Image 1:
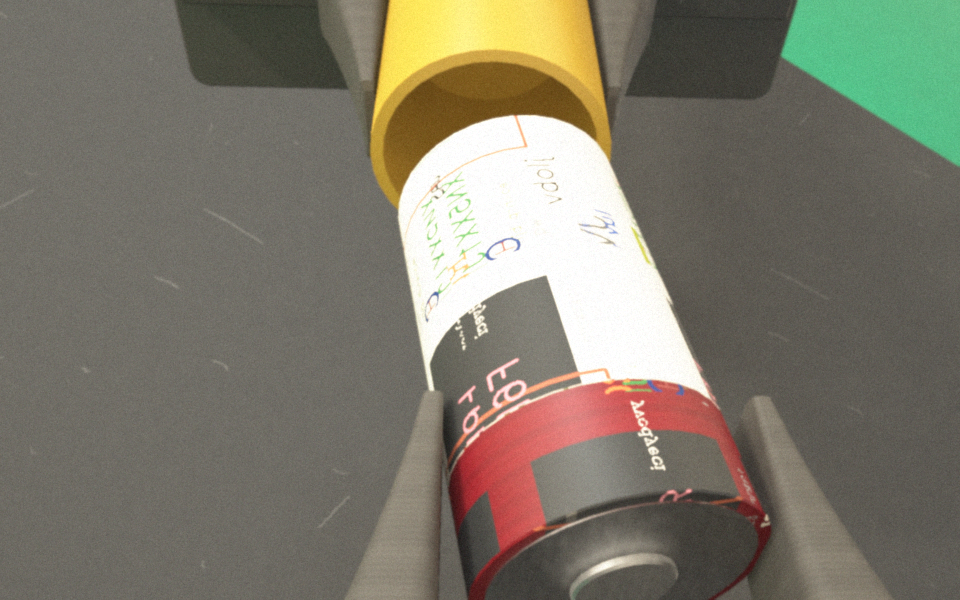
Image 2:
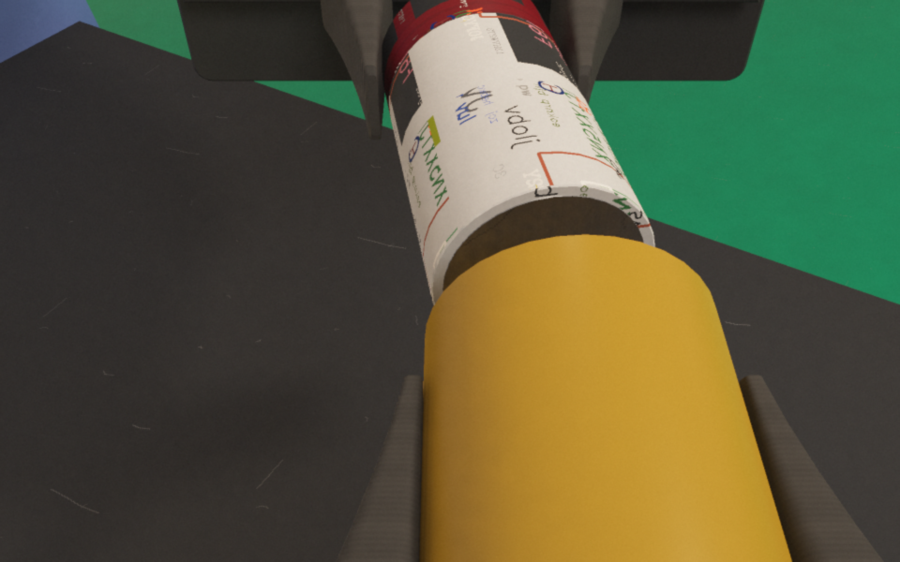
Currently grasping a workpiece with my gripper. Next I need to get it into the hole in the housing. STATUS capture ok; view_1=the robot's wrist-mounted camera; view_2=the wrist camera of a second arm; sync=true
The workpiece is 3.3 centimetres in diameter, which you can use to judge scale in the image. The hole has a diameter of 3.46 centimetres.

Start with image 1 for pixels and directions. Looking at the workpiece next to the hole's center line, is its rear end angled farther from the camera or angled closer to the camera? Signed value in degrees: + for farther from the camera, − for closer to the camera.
1.0

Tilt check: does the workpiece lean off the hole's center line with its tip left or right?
Left

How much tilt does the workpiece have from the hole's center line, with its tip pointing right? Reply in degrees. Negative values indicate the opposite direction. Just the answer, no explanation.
-10.2

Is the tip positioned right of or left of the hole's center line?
Right

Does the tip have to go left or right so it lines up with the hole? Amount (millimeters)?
2.3 mm left

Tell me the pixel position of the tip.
(506, 205)

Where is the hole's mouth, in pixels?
(490, 156)

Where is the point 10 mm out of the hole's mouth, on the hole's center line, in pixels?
(491, 196)

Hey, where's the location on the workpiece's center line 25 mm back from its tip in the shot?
(544, 327)

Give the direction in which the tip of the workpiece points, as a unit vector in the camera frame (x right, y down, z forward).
[-0.18, -0.72, 0.67]

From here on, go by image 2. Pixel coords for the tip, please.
(544, 276)

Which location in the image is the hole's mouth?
(569, 341)

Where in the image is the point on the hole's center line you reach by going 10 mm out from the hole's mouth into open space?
(562, 287)

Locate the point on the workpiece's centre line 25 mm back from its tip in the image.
(505, 170)

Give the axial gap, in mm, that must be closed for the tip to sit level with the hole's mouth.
12.1 mm

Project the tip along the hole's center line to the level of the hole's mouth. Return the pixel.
(551, 341)

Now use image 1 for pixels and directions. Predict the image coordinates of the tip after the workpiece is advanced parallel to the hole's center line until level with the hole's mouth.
(505, 156)
